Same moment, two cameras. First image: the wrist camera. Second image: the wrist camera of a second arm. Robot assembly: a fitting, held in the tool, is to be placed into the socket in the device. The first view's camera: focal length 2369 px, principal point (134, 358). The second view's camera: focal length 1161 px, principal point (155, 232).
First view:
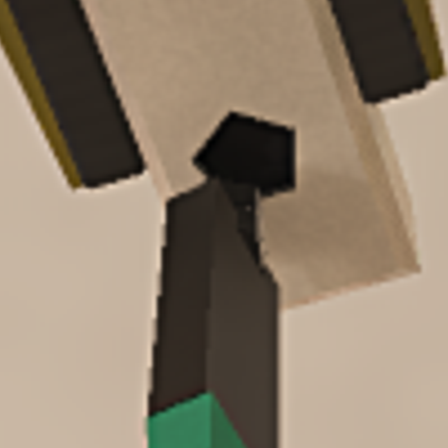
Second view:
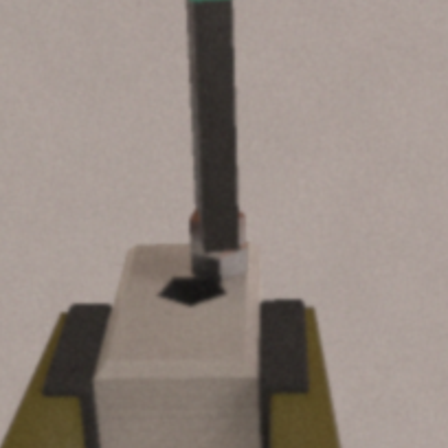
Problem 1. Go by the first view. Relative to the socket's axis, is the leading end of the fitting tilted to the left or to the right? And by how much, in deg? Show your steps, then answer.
Leading end at (225, 212)
30 mm back along its center line: (217, 387)
If it were straight, that would be at (224, 389)
The difference has a component of 7.3 px to the left
At about 12.2 px/mm, that's 7.3 / 12.2 = 0.6 mm
Its tail end leans asin(0.6 / 30) = 1° that way, so its leading end points to the right
Answer: Right, 1°

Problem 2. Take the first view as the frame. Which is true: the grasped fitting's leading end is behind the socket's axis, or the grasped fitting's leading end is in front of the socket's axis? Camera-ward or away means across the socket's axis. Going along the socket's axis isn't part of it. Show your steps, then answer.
The first view: leading end at (225, 212), socket at (248, 159)
The second view: leading end at (218, 269), socket at (192, 289)
Let g be the gap along the axis, d the offset away from the first view's camera, and s the offset to the right in the first view
s ≈ -2.1 mm
In the first view it looks 4.9 mm out along the axis: 0.46 g + 0.89 d + 0.01 s = 4.9
In the second view it looks 2.7 mm out along the axis: 0.89 g + 0.42 d + 0.18 s = 2.7
Solving: g = 1.1 mm, d = 4.9 mm
Answer: Behind

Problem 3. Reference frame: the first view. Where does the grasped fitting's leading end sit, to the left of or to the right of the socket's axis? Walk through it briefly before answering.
Leading end at (225, 212), socket at (248, 159)
Gap along the axis ≈ 1.1 mm
Pushed straight in, it lands at (225, 207)
Its miss has a component of 22.8 px to the left
Scale that way ≈ 10.82 px/mm
Offset = 22.8 / 10.82 = 2.1 mm
Answer: Left

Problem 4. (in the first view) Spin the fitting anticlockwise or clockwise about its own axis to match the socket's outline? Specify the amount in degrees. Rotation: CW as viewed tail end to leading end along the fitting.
Clockwise, 9°
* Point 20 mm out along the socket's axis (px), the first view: (249, 269)
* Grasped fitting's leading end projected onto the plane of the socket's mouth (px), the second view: (218, 276)

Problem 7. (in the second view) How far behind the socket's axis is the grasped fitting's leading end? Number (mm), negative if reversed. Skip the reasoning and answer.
3.7

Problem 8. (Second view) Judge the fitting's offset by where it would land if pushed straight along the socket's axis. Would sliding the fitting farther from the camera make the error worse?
Yes

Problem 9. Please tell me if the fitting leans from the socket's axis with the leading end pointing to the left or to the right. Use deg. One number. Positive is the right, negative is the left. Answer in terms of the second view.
-1
